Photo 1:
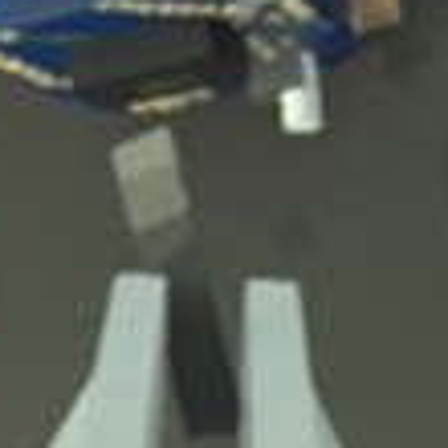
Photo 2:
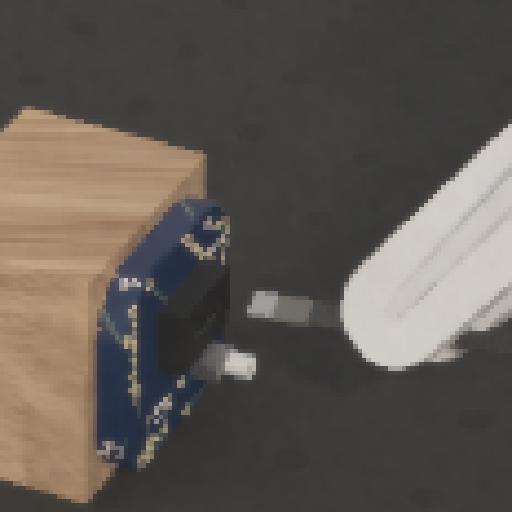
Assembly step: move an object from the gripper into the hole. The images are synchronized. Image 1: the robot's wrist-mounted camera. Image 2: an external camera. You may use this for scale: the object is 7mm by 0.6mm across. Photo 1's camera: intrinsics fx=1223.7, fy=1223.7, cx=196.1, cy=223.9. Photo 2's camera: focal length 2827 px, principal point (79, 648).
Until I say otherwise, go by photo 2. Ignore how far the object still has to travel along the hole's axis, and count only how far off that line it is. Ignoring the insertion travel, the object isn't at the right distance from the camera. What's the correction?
Move it farther from the camera.
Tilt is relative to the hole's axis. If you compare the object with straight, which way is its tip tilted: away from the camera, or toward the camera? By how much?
Toward the camera, 9 degrees
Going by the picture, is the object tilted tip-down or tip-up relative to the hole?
tip-down
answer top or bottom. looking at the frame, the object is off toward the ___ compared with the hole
top
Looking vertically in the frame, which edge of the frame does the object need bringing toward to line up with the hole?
The bottom edge
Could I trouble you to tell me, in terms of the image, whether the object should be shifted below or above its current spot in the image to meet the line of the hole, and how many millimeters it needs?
Below, 4.7 mm
